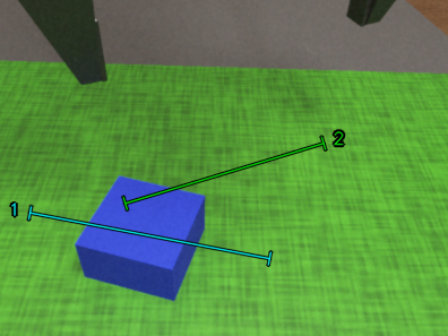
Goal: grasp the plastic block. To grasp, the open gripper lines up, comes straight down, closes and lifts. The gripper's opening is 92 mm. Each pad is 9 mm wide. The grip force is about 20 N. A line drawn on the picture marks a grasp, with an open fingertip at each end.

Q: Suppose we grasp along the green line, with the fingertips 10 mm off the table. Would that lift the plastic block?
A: No
